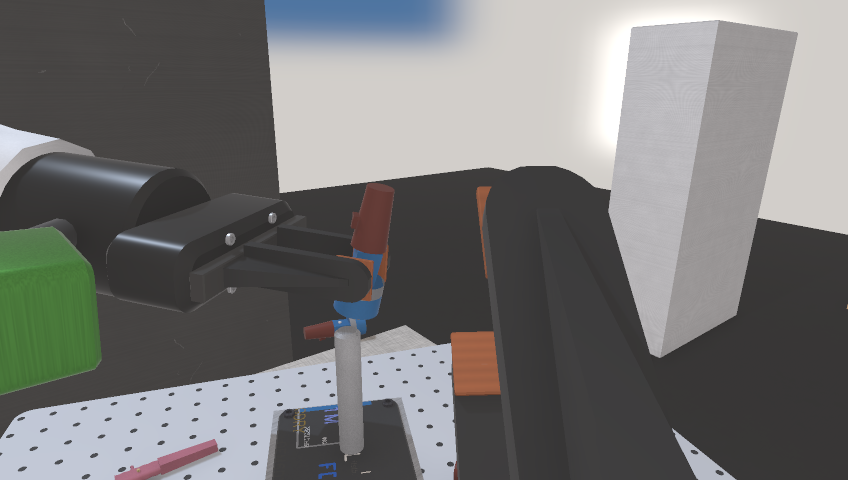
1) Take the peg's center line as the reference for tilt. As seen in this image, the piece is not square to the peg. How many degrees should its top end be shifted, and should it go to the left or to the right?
12 degrees, to the left
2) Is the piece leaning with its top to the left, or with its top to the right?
Top to the right
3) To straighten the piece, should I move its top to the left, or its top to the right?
Top to the left
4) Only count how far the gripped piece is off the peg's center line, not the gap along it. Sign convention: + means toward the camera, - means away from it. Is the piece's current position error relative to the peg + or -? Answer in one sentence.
The error is +.
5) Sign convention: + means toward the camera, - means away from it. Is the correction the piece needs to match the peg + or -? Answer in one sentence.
The correction is -.
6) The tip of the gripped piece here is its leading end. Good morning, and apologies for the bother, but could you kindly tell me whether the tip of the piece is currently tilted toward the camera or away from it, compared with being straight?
Away
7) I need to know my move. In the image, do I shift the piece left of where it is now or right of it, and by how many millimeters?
Left of it, 4 mm
